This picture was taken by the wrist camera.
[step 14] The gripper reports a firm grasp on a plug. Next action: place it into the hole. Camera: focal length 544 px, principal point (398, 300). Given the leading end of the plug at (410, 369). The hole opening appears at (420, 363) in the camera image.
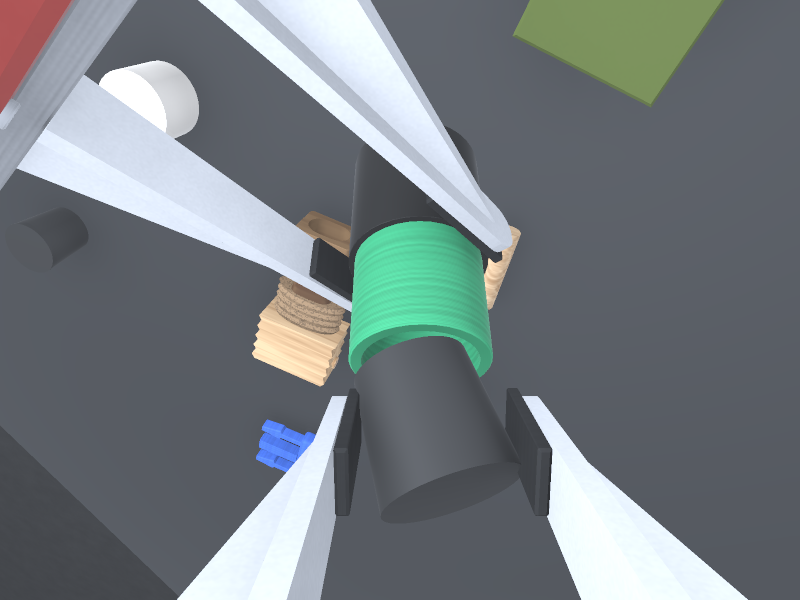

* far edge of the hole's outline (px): (420, 389)
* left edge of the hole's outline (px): (361, 363)
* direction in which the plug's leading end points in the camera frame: [-0.28, -0.78, 0.56]
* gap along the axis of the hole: 4.1 mm
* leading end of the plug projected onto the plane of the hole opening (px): (410, 351)
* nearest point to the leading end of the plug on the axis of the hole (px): (420, 380)
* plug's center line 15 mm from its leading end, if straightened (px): (411, 440)
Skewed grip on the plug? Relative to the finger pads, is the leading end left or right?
left
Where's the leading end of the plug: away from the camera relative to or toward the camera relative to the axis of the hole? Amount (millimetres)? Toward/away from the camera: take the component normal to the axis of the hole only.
4.8 mm toward
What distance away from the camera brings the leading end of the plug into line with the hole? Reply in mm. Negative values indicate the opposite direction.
4.8
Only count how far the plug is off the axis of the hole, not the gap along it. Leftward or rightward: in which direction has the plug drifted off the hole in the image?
Leftward
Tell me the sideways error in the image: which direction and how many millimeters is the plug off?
Left, 2.1 mm
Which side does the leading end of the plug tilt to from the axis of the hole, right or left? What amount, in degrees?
16° left
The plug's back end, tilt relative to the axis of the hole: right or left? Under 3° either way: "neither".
right
